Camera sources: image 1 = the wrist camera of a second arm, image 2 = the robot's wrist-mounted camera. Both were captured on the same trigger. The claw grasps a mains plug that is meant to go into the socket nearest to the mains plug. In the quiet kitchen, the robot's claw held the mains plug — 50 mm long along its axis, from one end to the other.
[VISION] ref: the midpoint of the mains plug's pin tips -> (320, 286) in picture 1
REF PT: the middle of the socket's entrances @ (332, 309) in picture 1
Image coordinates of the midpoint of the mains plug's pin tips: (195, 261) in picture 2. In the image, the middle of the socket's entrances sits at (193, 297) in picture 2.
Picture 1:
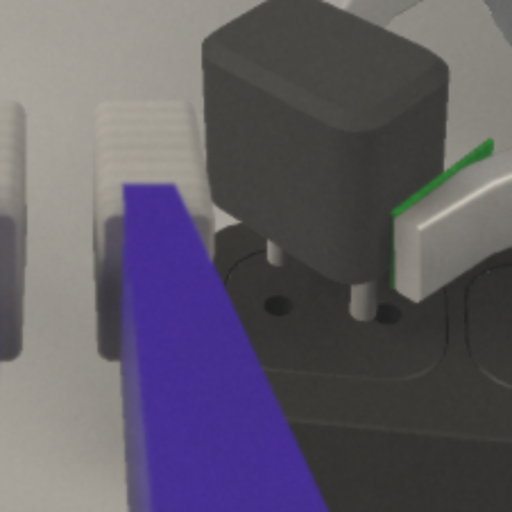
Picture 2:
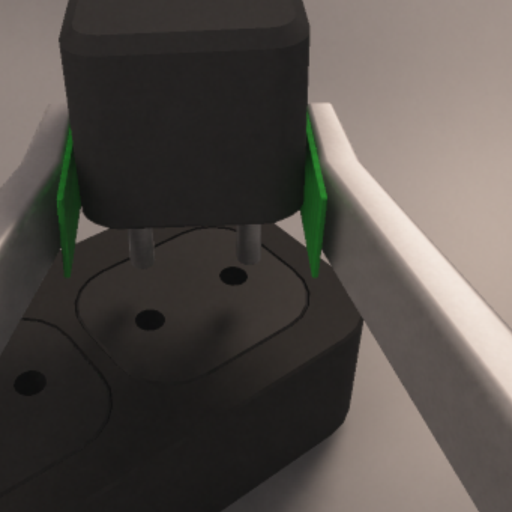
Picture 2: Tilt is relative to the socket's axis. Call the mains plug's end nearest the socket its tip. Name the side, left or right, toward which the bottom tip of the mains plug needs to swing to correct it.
left
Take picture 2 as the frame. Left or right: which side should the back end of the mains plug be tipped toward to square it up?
Right
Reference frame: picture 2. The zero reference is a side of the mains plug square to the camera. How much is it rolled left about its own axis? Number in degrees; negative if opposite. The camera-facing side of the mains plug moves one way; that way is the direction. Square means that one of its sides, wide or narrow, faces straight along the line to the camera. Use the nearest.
0.9
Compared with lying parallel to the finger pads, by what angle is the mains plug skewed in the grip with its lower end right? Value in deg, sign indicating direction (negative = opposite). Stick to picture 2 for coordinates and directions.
2.8
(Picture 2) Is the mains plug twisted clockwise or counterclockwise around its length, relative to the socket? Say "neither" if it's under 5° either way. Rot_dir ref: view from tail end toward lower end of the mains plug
clockwise
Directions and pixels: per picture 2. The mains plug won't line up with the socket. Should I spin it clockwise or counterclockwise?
Spin it 36.7° counterclockwise.
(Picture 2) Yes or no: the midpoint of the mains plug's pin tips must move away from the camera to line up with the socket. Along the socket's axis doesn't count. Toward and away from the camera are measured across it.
no
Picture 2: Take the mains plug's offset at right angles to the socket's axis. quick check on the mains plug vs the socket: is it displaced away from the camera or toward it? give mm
away from the camera, 2 mm
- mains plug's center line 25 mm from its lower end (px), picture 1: (321, 173)
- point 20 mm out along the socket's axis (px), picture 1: (329, 220)
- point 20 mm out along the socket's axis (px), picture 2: (194, 209)
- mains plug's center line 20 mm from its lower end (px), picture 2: (191, 169)
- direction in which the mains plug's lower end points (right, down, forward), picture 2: [0.05, 0.83, 0.55]
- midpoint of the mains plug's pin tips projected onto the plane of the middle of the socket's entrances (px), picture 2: (195, 288)
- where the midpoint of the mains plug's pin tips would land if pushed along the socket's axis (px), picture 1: (321, 315)
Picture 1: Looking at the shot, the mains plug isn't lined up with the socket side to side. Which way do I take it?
Right
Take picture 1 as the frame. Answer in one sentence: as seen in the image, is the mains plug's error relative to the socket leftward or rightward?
Its error is leftward.
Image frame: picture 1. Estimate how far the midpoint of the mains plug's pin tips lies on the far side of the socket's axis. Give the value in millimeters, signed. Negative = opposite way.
-1
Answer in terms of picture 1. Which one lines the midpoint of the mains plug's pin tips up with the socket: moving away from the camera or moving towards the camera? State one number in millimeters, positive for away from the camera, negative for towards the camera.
1
